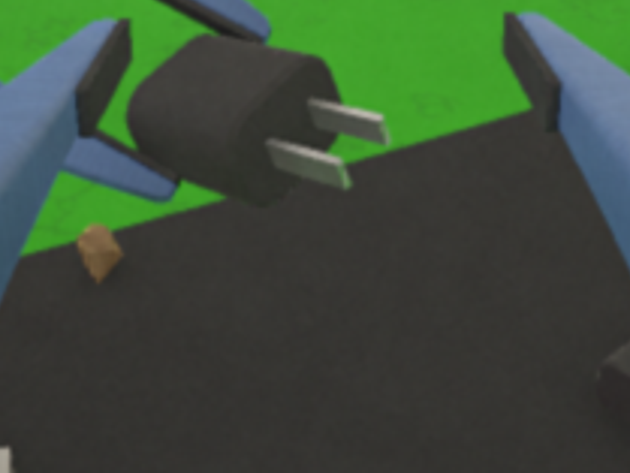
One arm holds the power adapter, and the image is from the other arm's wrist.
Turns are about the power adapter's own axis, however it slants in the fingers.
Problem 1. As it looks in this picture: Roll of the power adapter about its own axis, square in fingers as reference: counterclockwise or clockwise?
Clockwise
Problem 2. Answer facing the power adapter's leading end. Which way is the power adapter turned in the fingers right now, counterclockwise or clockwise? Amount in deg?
Clockwise, 19°
